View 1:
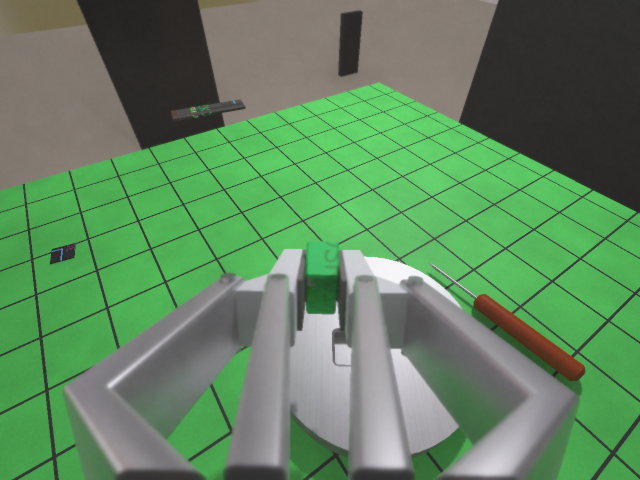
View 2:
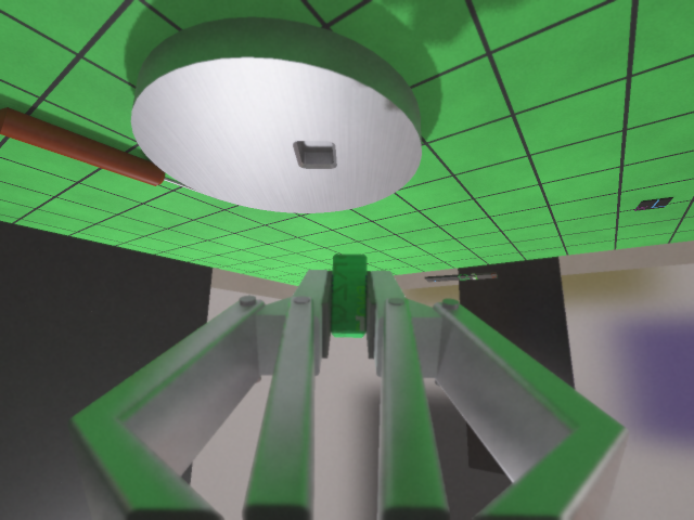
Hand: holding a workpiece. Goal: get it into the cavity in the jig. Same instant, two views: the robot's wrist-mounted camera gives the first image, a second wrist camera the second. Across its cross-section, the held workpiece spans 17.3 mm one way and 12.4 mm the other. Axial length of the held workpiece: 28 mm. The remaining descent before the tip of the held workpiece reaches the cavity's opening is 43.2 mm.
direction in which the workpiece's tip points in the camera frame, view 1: [-0.02, 0.64, 0.77]
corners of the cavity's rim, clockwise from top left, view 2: (295, 142), (331, 143), (333, 167), (302, 167)
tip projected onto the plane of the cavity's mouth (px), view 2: (351, 158)
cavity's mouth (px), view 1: (347, 346)
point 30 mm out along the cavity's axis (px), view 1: (352, 316)
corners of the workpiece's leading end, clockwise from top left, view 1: (309, 282), (333, 282), (333, 313), (308, 313)
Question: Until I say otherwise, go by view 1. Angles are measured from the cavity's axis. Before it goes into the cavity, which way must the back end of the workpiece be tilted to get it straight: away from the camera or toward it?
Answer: The back end must be tilted 3° away from the camera.
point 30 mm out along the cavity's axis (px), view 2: (313, 225)
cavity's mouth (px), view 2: (315, 155)
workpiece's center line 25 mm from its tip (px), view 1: (322, 263)
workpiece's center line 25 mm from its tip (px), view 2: (348, 326)
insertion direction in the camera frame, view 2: [0.02, -0.97, 0.23]
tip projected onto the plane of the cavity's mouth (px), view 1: (320, 343)
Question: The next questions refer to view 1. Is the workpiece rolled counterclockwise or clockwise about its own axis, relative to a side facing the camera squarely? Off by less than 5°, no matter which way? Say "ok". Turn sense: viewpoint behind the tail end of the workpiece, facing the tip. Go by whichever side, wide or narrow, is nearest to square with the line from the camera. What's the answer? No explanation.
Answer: ok
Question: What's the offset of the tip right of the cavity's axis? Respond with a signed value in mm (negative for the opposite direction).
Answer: -15
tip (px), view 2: (350, 260)
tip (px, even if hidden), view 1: (321, 297)
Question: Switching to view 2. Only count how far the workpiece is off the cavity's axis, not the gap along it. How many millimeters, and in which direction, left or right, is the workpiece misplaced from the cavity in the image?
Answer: 15 mm, right
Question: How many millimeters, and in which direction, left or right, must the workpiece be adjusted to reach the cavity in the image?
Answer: 15 mm, left
